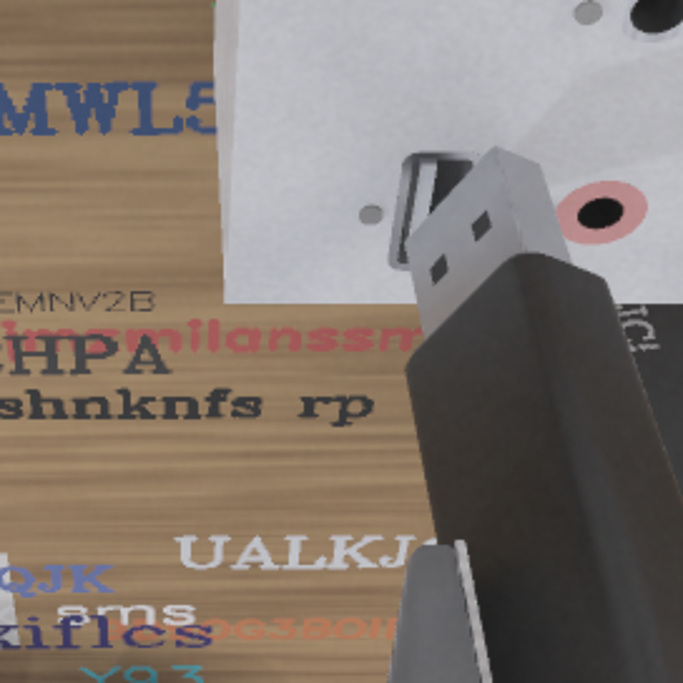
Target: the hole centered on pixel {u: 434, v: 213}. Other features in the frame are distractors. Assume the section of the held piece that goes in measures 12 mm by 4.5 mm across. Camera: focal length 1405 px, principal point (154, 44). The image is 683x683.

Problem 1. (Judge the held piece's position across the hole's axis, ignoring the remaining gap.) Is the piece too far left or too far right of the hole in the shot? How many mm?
Right, 3.0 mm
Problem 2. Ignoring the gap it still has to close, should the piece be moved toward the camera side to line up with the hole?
No
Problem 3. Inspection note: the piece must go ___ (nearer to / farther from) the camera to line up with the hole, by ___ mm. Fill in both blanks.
Farther from, 5.3 mm
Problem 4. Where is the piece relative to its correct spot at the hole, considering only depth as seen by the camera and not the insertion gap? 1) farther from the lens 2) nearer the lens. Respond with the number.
2
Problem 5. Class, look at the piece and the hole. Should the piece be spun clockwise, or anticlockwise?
anticlockwise
